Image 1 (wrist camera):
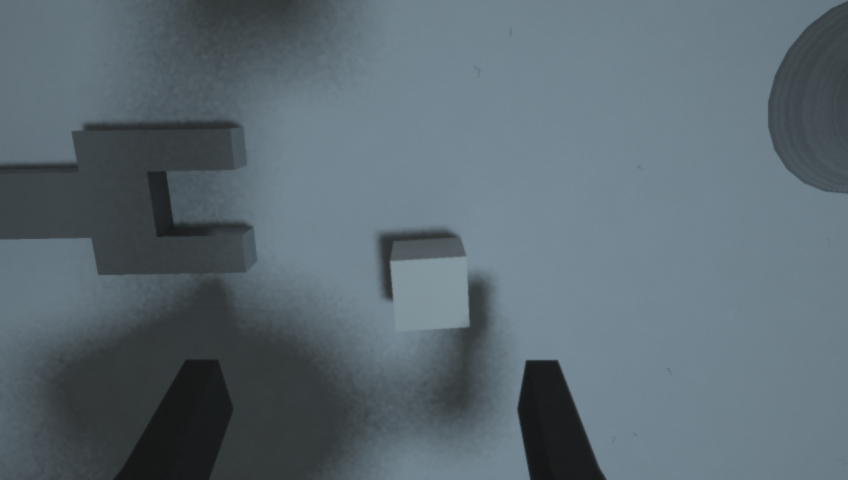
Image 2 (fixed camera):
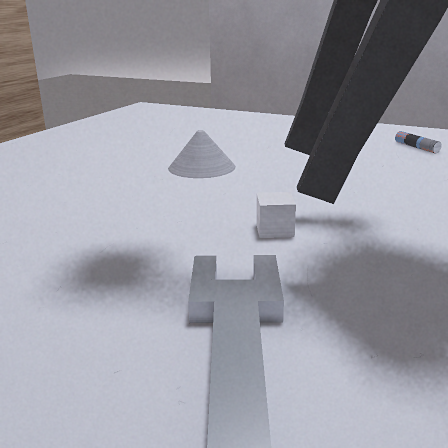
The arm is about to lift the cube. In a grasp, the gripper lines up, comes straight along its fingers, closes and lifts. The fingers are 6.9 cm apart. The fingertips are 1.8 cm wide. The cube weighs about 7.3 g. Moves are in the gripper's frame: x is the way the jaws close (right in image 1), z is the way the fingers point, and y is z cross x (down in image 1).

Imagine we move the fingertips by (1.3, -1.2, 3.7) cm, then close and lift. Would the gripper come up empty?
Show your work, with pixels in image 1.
Open fingertips: (304, 252) and (551, 253)
Their height above the table: 1.1 cm
Way in: clear.
The fingers overlap it by 1.3 cm from their tips.
Width at the pads: 2.0 cm
Once gripped, the pads press on it head-on.
Weight: about 7.3 g
Center of mass: (429, 282)
The pads can hold that.
Answer: No

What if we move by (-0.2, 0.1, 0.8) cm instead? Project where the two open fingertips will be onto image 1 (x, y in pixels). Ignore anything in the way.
(230, 359) and (508, 360)

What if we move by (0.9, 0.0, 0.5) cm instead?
(271, 368) and (555, 368)

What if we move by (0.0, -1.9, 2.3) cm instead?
(238, 262) and (515, 263)

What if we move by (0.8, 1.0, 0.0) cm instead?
(265, 413) and (546, 413)

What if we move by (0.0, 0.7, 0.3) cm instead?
(236, 395) and (515, 395)

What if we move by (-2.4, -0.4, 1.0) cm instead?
(135, 342) and (418, 342)

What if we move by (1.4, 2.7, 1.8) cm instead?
(312, 398) and (548, 398)
